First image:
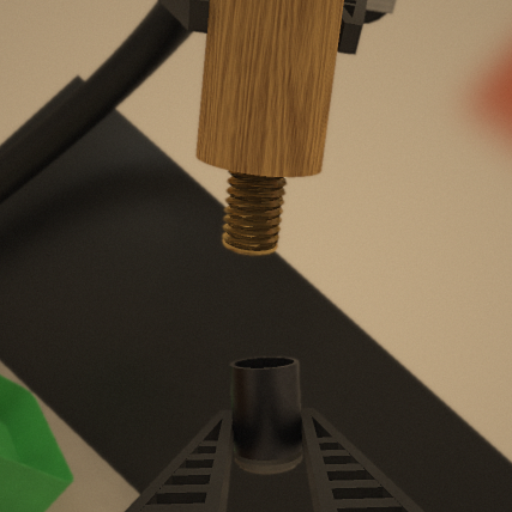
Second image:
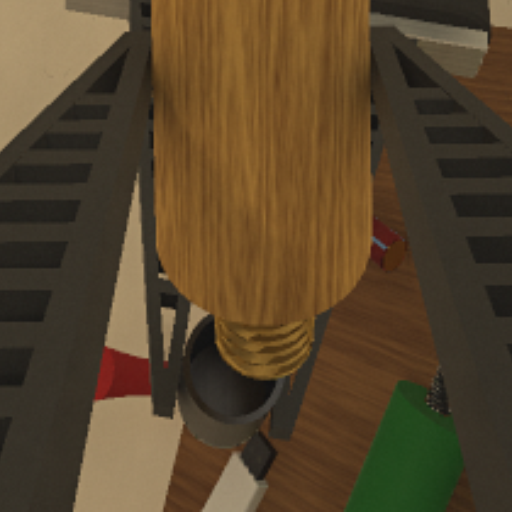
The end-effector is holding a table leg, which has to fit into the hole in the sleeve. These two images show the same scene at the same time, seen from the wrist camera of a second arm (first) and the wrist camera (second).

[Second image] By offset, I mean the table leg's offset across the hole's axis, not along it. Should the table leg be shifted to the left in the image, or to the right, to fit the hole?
It should be shifted to the left.
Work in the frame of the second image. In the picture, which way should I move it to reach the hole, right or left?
left
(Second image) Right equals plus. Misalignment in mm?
2.1 mm
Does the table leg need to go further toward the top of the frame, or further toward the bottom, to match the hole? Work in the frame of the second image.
Further toward the top
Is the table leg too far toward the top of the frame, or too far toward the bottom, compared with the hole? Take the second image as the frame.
Too far toward the bottom
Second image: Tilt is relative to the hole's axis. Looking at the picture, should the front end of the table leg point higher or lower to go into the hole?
higher
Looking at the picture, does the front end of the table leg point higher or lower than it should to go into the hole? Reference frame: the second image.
lower
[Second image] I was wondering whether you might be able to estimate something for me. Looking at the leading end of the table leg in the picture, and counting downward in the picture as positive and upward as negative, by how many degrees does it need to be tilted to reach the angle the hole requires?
-25°
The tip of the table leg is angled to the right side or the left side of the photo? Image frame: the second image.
It is angled to the right side.
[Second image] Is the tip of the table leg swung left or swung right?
It's swung right.
